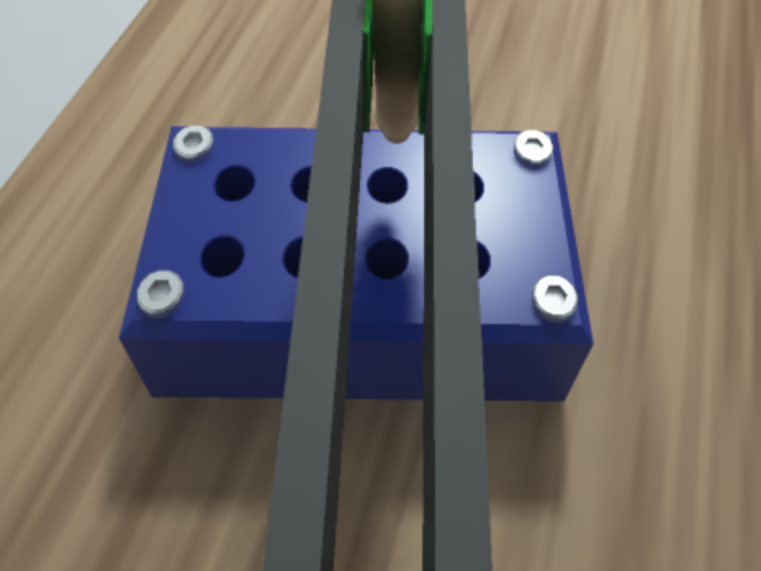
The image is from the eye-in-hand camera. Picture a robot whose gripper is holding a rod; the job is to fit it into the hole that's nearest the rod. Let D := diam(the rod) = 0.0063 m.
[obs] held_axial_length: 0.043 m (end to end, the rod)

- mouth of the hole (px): (387, 185)
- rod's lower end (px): (396, 132)
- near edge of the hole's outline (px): (386, 202)
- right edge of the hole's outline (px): (407, 185)
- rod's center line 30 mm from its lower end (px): (397, 5)
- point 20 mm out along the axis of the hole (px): (389, 114)
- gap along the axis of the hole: 15 mm
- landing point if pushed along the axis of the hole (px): (394, 182)

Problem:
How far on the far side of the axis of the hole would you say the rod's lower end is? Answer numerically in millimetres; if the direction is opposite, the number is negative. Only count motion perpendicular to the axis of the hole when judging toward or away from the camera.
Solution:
1

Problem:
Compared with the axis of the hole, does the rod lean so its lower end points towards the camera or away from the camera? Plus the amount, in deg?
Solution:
away, 2°

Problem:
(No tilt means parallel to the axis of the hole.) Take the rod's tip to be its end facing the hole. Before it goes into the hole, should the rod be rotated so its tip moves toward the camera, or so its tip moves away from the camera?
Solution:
It should be rotated so its tip moves toward the camera.
